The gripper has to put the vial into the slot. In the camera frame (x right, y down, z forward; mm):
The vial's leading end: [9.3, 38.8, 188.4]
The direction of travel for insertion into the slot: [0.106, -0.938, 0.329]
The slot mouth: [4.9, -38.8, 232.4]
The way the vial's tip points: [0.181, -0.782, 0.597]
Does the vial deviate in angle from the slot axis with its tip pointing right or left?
Right
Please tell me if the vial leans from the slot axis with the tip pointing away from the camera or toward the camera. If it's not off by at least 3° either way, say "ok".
Away
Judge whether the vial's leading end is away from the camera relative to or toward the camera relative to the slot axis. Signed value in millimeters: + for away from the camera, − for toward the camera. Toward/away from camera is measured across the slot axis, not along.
-15.9
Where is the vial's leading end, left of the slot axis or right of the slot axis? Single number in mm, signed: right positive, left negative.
13.6
